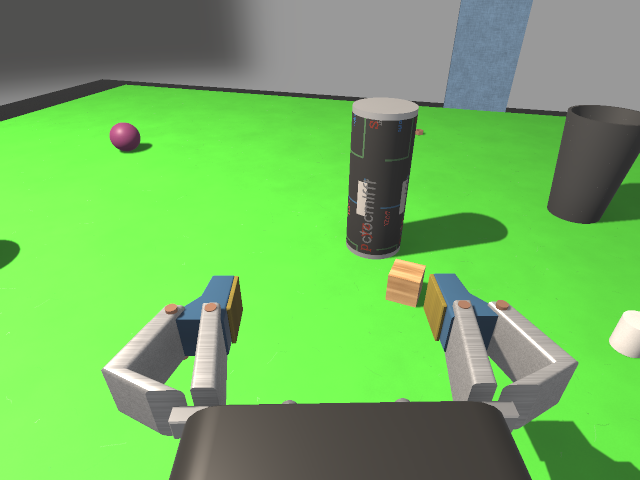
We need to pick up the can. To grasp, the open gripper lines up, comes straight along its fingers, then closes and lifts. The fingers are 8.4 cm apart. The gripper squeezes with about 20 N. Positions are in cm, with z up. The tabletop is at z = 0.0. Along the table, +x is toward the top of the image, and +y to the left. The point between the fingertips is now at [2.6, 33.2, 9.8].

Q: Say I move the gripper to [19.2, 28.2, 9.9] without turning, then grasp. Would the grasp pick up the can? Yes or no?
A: No
